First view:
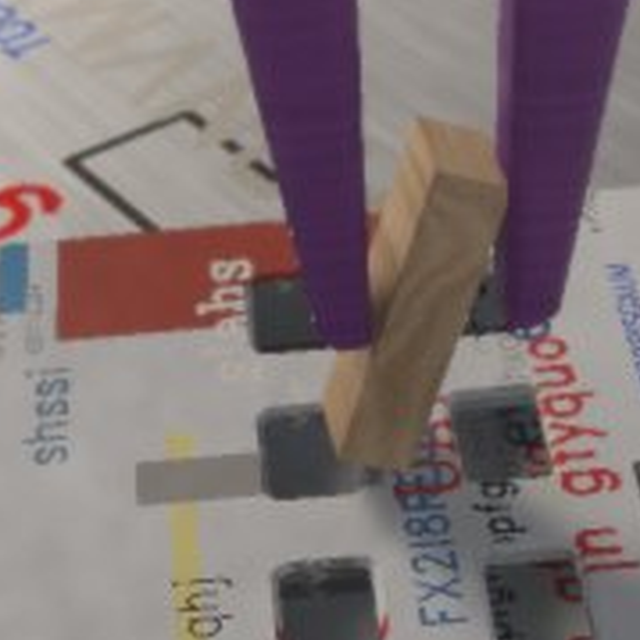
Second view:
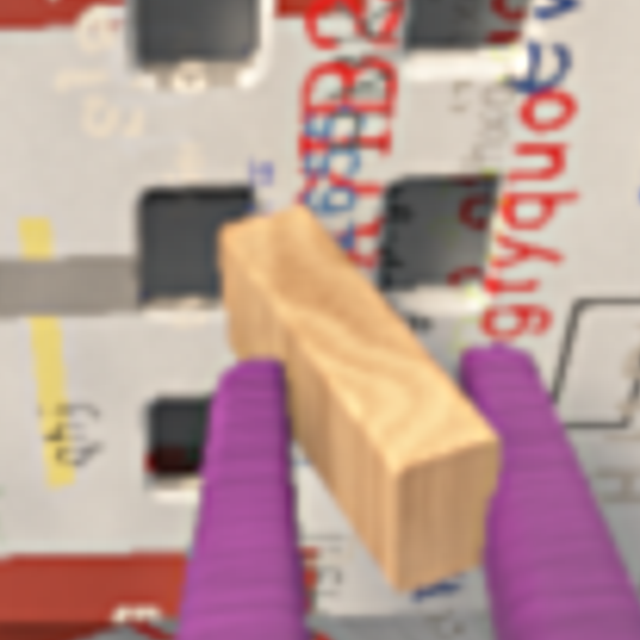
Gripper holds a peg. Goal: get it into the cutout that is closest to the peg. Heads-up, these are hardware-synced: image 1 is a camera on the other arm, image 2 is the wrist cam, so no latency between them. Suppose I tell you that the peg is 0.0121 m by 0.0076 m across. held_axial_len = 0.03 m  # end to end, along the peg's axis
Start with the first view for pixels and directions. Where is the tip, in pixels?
[365, 434]
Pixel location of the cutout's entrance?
[310, 449]
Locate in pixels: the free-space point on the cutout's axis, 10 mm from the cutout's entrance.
[305, 368]
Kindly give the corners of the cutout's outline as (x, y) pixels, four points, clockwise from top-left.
[261, 411], [348, 403], [361, 489], [270, 497]
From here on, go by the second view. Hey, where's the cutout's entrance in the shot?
[198, 255]
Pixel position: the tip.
[267, 278]
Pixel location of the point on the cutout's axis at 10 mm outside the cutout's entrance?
[202, 343]
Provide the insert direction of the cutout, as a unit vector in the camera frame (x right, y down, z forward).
[0.02, -0.77, 0.63]
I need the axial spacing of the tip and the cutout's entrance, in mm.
2.0 mm
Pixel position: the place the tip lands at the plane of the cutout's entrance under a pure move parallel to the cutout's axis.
[266, 261]
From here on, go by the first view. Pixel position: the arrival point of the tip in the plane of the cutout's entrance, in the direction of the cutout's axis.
[365, 450]
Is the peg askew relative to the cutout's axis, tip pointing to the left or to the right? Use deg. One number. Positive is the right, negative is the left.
-19.2
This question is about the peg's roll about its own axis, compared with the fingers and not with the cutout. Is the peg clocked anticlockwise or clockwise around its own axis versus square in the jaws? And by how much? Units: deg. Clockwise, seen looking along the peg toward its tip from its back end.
Anticlockwise, 1.2 degrees
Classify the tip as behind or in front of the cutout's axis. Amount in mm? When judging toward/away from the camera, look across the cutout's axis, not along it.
In front, 0.6 mm
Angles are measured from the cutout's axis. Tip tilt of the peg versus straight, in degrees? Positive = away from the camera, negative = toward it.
-8.9°
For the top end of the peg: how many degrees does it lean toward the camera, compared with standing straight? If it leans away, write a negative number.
-8.9°
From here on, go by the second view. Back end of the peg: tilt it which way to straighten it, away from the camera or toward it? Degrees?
Away from the camera, 6.4°
